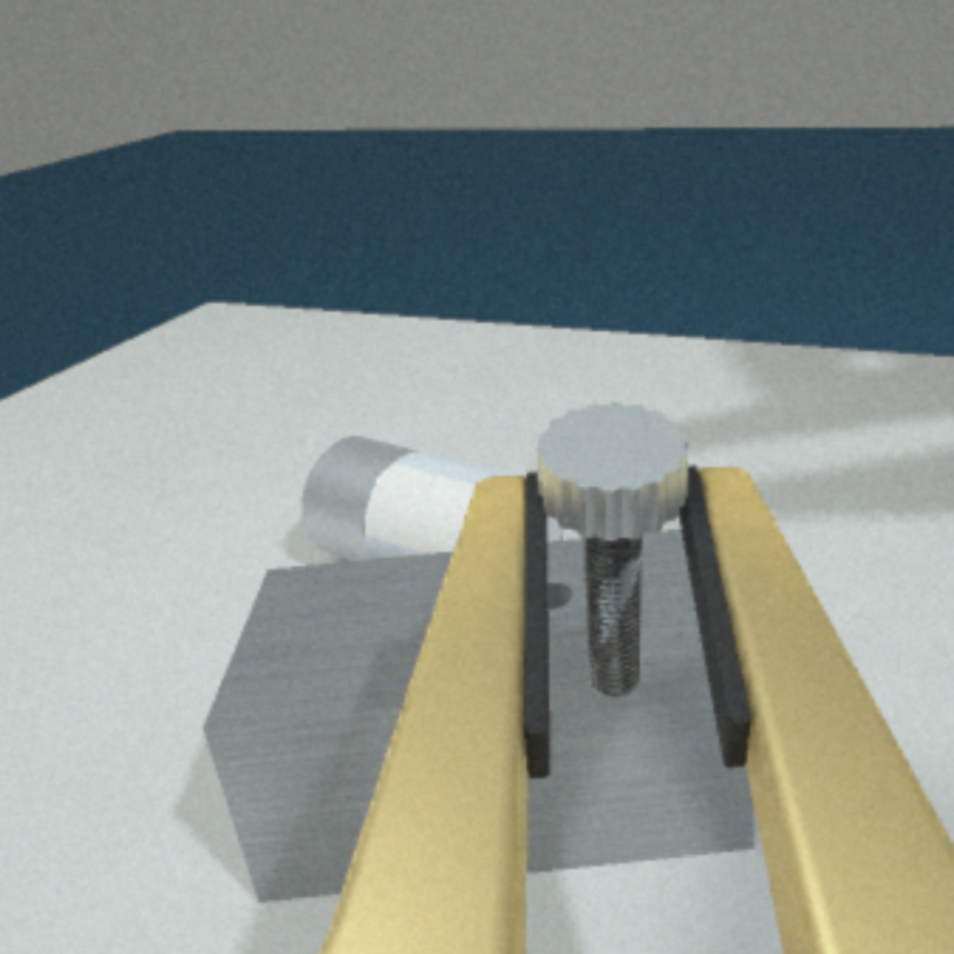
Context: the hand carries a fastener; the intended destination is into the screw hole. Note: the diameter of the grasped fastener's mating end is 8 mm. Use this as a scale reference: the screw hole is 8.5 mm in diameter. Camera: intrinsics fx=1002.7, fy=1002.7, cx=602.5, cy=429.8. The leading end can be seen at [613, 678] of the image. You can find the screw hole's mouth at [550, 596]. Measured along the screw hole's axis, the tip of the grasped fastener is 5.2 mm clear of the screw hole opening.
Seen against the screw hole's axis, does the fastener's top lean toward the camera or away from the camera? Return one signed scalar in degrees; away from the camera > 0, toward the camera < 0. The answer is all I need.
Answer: -9

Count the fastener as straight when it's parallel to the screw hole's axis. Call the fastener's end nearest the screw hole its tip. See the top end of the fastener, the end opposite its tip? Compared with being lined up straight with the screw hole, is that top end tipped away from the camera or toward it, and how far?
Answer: Toward the camera, 9 degrees.

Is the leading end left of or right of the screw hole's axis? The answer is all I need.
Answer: right

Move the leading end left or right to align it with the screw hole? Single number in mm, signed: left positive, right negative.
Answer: 9

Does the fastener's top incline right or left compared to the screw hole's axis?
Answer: right

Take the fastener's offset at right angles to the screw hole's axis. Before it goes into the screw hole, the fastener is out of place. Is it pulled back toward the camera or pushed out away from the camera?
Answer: Pulled back

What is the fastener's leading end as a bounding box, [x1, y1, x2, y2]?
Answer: [588, 659, 639, 698]

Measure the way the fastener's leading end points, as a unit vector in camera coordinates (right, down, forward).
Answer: [0.01, 0.82, 0.57]

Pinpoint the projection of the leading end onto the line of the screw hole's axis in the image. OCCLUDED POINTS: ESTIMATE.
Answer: [547, 571]

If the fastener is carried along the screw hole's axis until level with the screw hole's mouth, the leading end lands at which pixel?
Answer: [616, 705]

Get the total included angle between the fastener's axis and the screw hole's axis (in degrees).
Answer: 10 degrees
